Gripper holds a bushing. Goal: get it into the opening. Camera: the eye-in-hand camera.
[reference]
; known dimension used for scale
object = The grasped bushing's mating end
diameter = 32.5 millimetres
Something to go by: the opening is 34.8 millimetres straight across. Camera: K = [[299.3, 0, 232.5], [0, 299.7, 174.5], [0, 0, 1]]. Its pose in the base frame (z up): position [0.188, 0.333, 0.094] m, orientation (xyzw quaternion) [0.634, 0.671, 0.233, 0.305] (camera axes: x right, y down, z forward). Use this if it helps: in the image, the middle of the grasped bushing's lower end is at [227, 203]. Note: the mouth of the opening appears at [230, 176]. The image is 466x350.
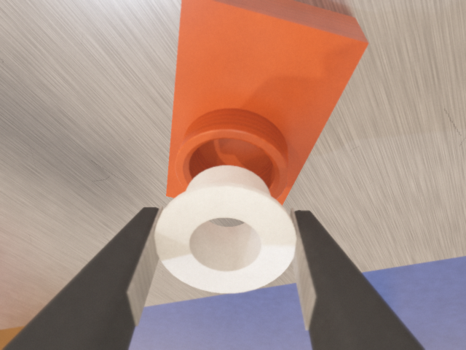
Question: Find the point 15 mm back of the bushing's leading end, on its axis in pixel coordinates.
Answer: [226, 230]
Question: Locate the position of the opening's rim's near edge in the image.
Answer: [236, 142]
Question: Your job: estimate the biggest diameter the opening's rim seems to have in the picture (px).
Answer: 87
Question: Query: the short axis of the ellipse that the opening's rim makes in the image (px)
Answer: 61
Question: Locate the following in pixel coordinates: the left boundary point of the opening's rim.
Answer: [187, 169]
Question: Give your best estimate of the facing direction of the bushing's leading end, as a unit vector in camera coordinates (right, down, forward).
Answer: [0.02, -0.50, 0.86]
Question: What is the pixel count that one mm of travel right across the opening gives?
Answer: 2.5
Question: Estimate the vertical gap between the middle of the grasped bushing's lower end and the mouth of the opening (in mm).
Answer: 12.1
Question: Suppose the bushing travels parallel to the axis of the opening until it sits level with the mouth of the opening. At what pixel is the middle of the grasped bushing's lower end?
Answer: [231, 180]
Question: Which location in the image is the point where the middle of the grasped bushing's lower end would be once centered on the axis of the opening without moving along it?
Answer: [226, 199]
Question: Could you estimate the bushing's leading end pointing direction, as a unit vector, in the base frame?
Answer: [0.25, -0.09, -0.96]
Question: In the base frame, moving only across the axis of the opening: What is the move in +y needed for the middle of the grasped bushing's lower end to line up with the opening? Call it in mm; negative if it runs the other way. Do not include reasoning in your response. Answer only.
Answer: -0.3
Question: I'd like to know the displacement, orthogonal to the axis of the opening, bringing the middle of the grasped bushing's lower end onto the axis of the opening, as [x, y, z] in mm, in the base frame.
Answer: [-2.3, -0.3, 0.0]
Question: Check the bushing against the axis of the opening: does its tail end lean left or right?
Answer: Right
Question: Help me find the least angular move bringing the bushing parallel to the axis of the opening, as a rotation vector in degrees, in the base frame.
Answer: [5, 15, 0]
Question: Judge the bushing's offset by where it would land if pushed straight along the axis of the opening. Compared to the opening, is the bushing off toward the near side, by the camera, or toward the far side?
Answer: Toward the far side, 2.2 mm.
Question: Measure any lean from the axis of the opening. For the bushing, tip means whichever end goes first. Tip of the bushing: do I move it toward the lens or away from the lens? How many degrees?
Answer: Toward the lens, 15°
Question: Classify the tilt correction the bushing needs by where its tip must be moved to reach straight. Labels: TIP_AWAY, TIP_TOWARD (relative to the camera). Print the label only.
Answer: TIP_TOWARD
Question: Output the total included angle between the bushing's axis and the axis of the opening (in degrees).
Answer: 16
